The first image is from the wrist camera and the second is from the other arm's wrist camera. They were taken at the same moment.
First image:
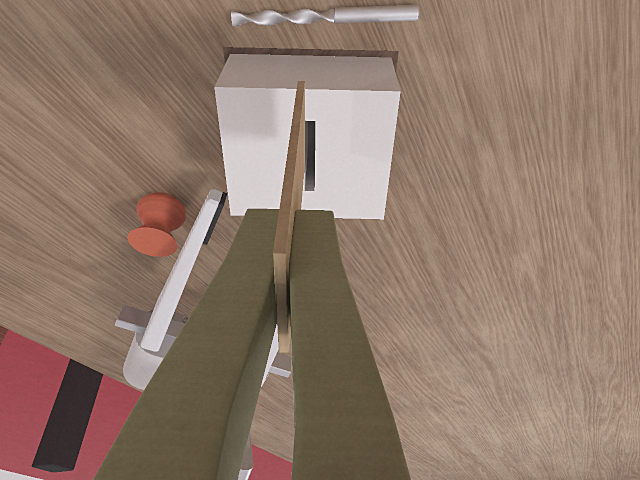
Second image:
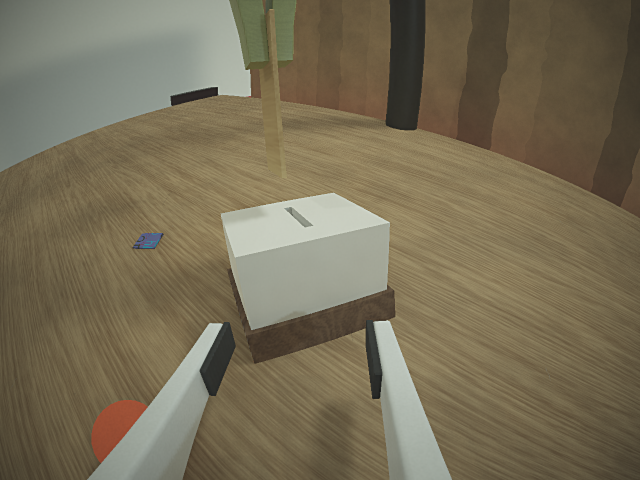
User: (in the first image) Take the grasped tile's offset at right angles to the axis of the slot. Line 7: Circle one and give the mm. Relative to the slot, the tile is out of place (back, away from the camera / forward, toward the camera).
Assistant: Forward, toward the camera, 23.2 mm
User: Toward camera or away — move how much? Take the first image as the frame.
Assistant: 23.2 mm away from the camera.
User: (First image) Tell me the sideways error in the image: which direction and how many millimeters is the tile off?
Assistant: Left, 4.1 mm
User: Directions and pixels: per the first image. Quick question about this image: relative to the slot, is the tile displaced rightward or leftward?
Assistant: It's displaced leftward.
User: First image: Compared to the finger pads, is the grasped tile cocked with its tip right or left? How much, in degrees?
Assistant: 0 degrees
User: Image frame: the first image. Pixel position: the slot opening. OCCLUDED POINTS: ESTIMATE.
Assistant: x=309, y=157
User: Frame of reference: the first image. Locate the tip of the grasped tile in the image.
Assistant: x=301, y=123
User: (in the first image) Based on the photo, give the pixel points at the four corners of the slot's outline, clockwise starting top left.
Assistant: x=304, y=120, x=315, y=120, x=314, y=191, x=304, y=190
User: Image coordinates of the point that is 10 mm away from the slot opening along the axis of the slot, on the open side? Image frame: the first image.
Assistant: x=308, y=170
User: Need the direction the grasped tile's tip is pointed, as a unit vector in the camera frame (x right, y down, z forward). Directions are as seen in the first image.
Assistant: [0.03, -0.64, 0.76]
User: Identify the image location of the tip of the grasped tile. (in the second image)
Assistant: x=276, y=173
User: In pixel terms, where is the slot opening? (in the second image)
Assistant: x=297, y=216
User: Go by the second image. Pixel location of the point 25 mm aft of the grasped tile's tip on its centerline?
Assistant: x=272, y=127
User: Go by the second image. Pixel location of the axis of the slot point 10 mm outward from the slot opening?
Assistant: x=295, y=196
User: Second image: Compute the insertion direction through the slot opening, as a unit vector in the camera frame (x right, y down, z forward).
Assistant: [0.06, 0.91, 0.41]
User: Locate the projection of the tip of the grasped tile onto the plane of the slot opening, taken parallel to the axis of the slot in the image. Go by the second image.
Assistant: x=279, y=204
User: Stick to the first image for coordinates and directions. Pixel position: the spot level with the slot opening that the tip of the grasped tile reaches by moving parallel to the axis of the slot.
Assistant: x=304, y=102
